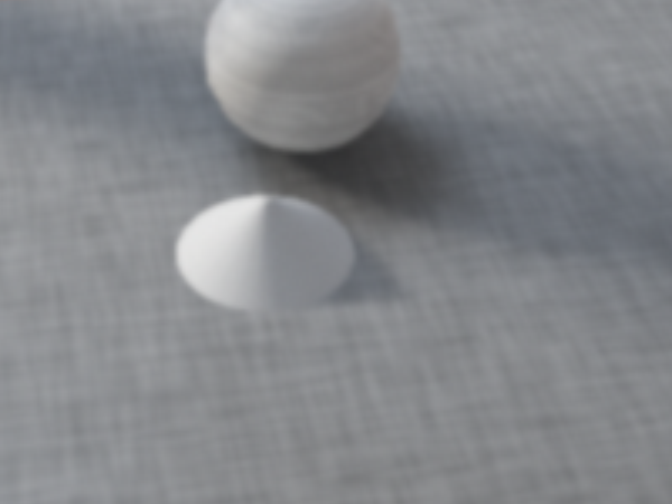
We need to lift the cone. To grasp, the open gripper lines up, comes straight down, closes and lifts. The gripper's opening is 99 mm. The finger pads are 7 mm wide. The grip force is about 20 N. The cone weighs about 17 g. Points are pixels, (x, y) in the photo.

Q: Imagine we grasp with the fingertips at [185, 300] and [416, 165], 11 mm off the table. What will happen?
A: It slips out of the fingers as they lift.
